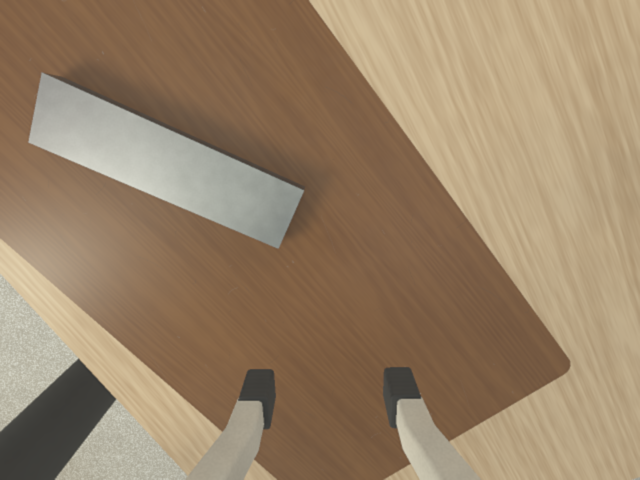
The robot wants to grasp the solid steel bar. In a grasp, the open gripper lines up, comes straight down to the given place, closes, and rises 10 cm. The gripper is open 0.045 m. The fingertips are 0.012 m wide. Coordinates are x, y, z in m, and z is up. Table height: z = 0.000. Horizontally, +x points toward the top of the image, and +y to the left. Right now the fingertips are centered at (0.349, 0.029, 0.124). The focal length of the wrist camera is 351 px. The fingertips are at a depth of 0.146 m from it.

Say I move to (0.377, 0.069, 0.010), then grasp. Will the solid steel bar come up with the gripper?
No
